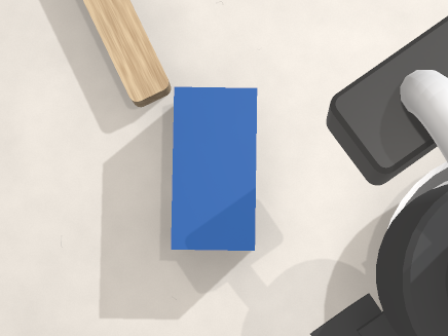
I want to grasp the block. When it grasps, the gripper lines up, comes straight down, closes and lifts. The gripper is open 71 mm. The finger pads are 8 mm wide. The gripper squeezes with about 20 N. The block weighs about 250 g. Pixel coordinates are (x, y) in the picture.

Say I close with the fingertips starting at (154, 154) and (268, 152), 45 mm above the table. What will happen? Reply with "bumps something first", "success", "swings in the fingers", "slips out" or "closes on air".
success
